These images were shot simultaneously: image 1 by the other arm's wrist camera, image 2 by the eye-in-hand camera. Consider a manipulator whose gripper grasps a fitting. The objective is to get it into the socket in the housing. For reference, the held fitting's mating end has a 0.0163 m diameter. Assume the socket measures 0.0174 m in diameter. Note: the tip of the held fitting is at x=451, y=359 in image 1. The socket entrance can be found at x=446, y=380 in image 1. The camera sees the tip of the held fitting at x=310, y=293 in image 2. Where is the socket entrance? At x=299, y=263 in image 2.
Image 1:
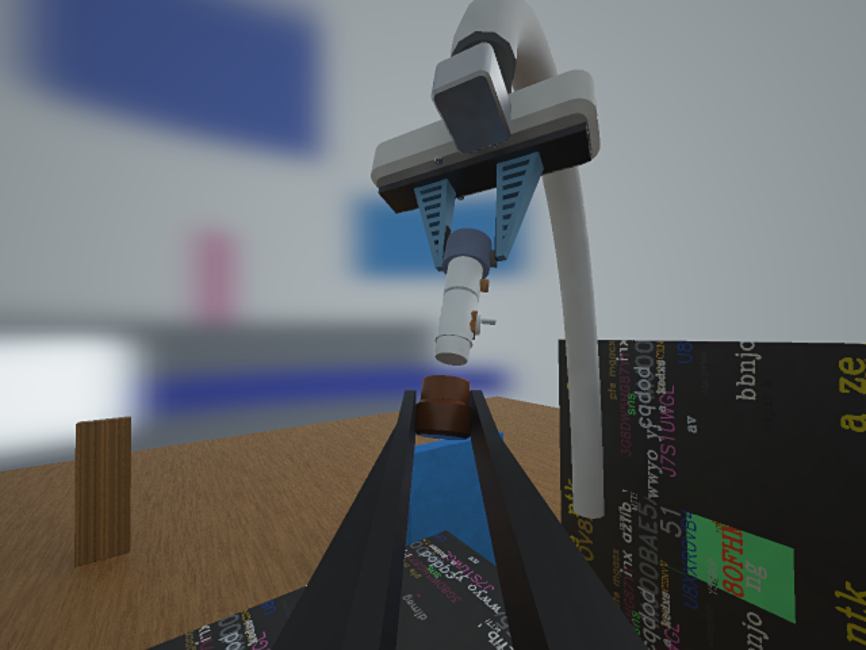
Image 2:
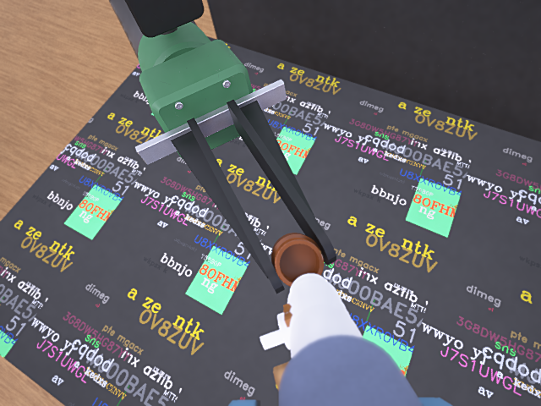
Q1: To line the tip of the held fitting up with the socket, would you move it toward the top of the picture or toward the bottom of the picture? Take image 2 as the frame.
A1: up
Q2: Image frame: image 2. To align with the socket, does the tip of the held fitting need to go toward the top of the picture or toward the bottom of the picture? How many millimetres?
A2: 9.1 mm up
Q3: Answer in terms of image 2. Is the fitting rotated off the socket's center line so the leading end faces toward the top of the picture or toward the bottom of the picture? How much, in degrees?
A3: 6.8° up
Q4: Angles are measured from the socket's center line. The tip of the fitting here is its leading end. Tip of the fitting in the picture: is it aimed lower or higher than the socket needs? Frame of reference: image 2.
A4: higher
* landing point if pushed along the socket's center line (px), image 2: x=306, y=285
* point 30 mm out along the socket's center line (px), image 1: x=451, y=318
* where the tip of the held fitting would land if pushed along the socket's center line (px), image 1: x=449, y=385
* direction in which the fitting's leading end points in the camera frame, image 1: [-0.17, 0.88, -0.45]
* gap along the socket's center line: 12.8 mm
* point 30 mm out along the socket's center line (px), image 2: x=309, y=279
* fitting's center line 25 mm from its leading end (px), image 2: x=320, y=326
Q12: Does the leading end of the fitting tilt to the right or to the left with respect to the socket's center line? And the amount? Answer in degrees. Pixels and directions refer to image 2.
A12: 1.5° right
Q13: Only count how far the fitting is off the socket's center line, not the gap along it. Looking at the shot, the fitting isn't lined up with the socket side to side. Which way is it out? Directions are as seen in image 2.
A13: Right
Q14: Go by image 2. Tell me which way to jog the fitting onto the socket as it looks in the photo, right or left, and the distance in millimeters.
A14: Left, 2.8 millimeters
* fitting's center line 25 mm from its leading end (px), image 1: x=458, y=313
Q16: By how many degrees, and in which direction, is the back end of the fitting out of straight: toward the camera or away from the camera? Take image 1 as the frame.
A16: 5.5°, away from the camera
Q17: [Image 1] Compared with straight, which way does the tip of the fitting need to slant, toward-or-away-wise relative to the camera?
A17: Away from the camera
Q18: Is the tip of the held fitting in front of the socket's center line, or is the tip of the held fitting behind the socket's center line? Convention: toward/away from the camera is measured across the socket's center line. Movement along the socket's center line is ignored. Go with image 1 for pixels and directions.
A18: behind
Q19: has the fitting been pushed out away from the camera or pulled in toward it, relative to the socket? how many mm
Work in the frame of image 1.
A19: pushed out away from the camera, 9.4 mm
